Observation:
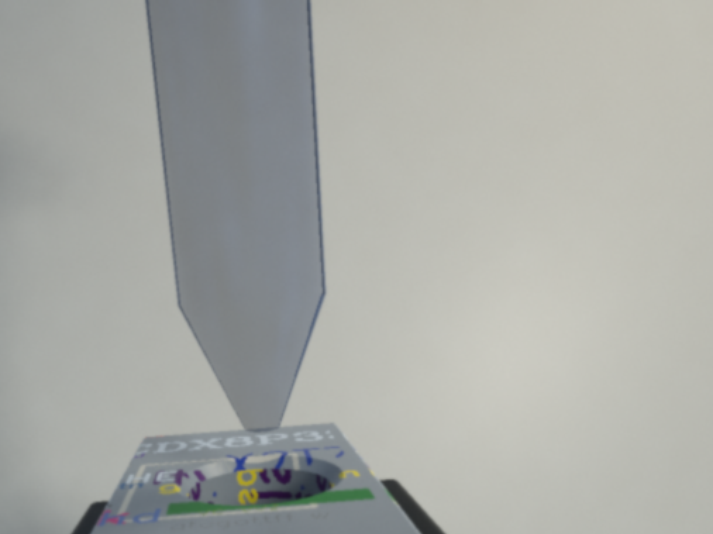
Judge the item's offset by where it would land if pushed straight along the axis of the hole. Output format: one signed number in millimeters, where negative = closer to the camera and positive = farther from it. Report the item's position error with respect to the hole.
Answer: -1.8

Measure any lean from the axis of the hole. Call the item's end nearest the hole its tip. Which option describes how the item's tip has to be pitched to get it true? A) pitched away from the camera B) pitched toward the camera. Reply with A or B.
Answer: B

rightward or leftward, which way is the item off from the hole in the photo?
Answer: rightward

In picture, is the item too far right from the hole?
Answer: Yes
